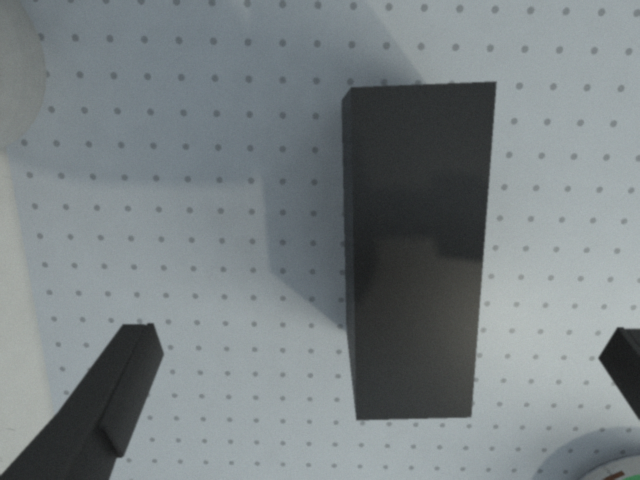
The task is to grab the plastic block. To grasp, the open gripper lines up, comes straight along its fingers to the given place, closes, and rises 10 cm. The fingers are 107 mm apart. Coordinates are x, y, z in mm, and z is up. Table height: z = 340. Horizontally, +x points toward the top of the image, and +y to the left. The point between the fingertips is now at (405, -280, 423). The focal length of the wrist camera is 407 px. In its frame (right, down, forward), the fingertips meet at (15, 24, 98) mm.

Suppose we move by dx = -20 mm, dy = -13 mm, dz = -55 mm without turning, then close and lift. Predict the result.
It's held firmly, and lifts cleanly.
